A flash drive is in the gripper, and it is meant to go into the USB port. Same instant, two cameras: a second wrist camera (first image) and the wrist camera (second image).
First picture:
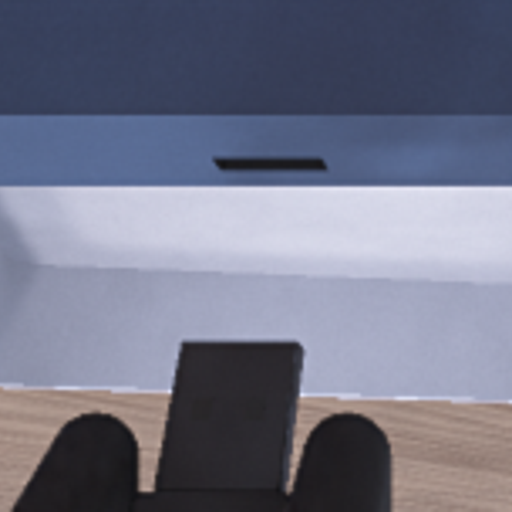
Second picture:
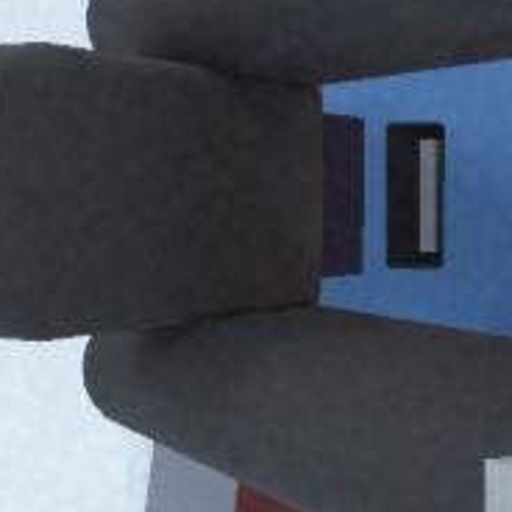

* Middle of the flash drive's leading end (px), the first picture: (244, 343)
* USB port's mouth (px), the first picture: (270, 164)
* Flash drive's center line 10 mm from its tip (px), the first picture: (224, 467)
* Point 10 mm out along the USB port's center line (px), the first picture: (255, 264)
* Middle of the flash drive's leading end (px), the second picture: (336, 195)
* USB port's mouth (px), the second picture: (414, 195)
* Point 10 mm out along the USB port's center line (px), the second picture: (372, 194)
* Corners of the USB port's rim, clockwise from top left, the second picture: (385, 121), (444, 120), (443, 270), (384, 268)
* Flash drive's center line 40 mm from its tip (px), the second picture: (66, 191)
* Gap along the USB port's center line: 17.1 mm
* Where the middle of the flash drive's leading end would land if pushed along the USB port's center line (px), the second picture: (412, 196)
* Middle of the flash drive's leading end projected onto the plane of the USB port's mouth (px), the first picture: (272, 165)

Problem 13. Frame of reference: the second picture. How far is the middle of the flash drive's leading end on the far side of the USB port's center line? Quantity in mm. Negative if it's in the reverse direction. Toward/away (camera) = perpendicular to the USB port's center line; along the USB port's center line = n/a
0.2

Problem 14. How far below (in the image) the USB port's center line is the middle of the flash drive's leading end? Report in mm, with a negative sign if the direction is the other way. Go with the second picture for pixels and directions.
0.1

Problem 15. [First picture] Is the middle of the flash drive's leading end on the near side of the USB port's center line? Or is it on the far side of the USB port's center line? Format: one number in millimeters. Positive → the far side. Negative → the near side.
0.2
